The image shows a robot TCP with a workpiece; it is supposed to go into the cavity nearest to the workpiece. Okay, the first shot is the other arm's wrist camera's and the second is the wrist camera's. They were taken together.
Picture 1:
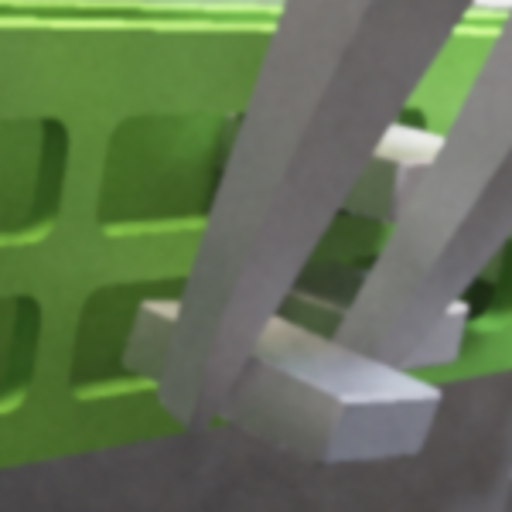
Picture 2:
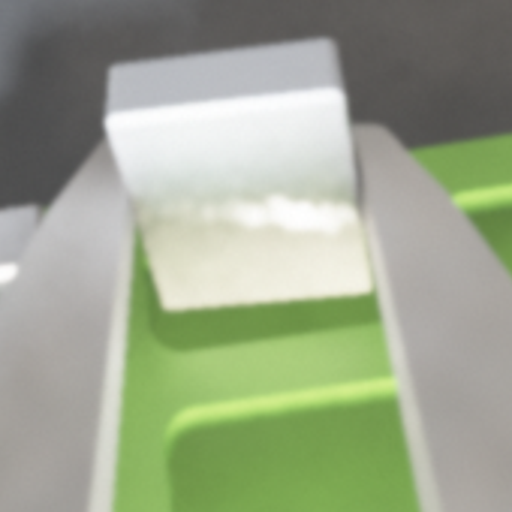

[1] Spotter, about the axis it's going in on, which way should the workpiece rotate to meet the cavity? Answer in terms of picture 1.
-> Counterclockwise

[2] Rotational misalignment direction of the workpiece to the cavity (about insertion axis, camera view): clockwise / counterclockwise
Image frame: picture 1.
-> clockwise

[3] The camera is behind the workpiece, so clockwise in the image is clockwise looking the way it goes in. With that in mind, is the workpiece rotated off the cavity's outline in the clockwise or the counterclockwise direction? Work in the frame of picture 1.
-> It's rotated off in the clockwise direction.

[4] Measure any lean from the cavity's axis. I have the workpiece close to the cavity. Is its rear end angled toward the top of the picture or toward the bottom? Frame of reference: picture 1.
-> Bottom

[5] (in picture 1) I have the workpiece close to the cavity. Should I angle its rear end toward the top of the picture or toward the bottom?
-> Top

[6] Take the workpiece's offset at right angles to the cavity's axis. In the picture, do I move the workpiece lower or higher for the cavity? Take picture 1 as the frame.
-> Move it lower in the picture.

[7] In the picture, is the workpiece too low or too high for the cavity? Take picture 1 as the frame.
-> It's too high in the picture.

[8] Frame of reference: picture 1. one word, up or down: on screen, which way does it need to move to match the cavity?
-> down

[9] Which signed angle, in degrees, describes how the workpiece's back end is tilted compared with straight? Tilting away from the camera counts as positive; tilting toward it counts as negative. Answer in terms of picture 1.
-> +5°
